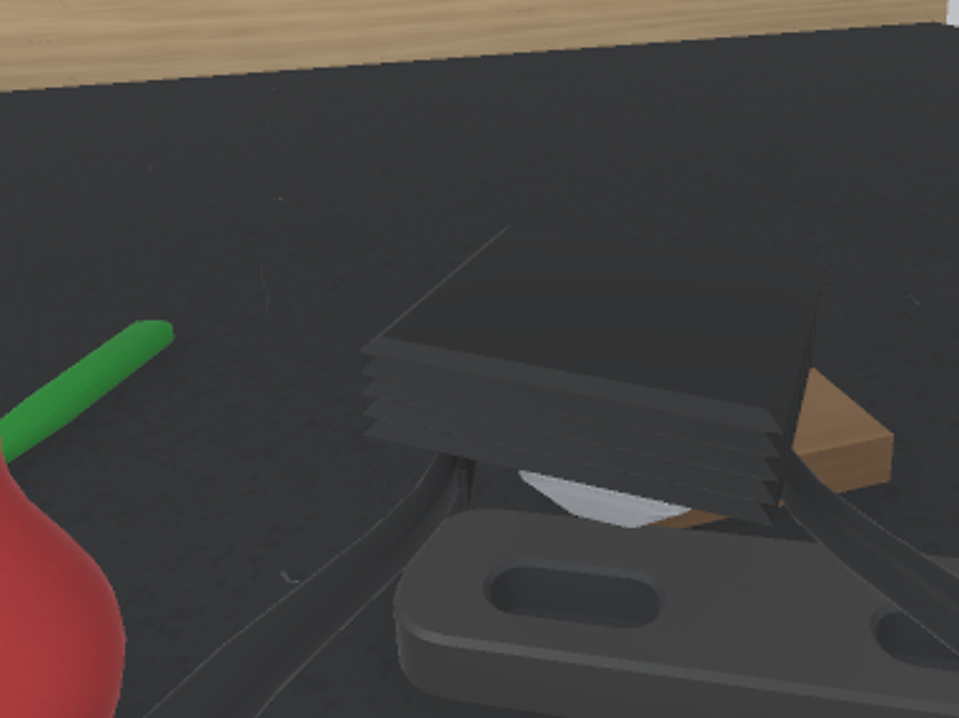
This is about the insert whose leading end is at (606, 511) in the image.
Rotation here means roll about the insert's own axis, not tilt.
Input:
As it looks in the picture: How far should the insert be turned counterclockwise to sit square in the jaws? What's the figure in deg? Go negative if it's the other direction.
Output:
+20

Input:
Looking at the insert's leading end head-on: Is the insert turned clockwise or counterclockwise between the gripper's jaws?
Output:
counterclockwise

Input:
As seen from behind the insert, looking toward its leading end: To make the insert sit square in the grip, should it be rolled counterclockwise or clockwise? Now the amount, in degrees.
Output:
counterclockwise, 20 degrees

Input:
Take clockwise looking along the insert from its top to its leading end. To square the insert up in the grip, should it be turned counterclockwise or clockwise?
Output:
counterclockwise
